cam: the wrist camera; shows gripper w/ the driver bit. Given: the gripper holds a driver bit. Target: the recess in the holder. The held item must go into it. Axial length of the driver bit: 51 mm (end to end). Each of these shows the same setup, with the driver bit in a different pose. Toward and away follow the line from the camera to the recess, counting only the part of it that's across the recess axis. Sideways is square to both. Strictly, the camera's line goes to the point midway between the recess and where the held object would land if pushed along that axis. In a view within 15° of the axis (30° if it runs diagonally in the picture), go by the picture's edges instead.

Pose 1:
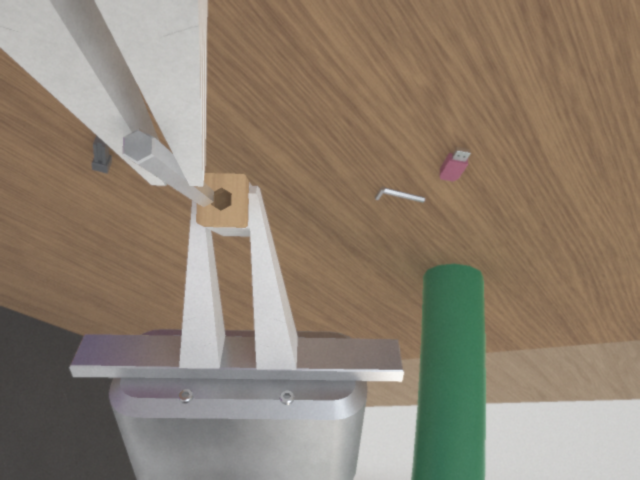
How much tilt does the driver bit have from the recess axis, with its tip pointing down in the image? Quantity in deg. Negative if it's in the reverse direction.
0.0
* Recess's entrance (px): (221, 199)

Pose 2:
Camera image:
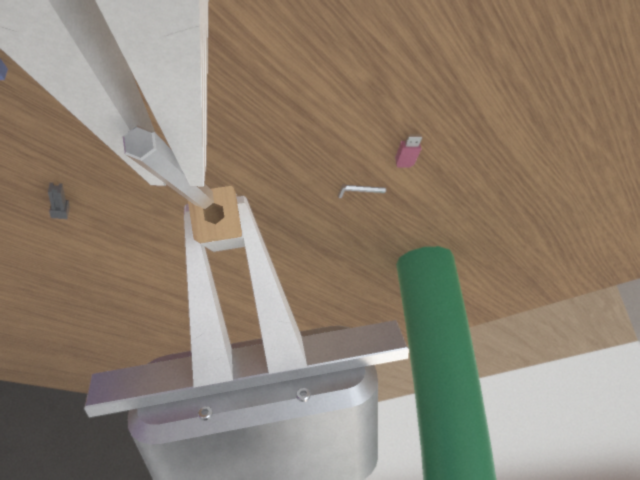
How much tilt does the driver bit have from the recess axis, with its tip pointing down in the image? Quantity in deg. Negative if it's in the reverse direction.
-0.4
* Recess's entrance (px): (213, 213)

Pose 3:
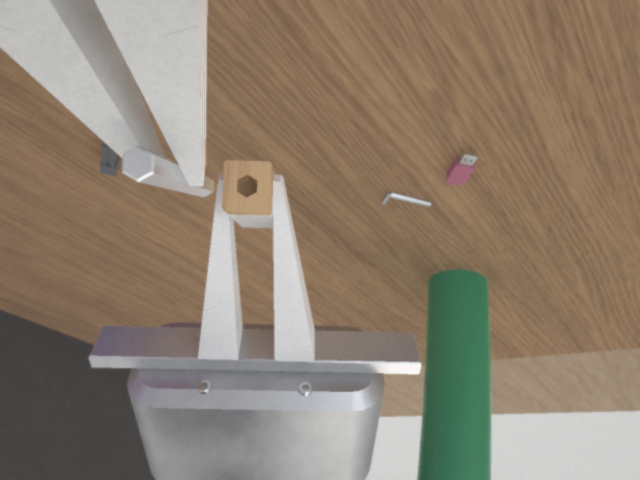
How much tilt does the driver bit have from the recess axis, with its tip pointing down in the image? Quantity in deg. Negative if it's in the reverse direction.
-6.8
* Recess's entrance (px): (247, 186)

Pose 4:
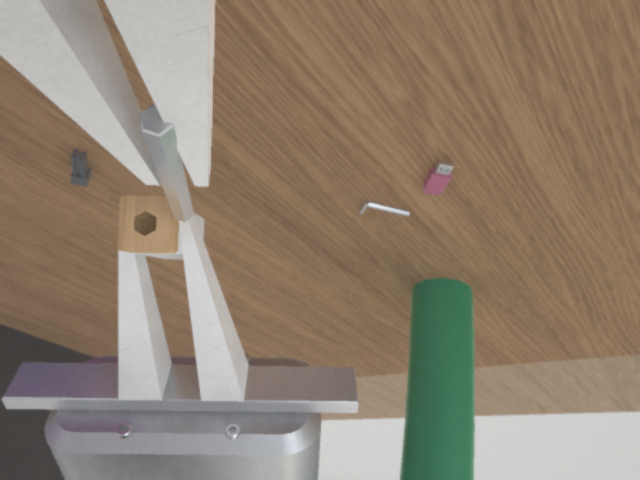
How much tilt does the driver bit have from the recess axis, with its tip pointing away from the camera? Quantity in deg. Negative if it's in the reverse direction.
3.8
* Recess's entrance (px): (145, 223)

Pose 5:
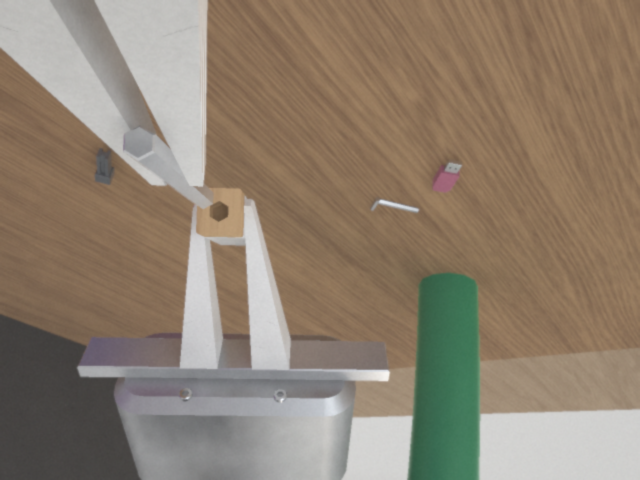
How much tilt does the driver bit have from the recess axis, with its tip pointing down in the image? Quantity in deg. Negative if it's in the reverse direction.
0.0
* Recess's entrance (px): (219, 211)
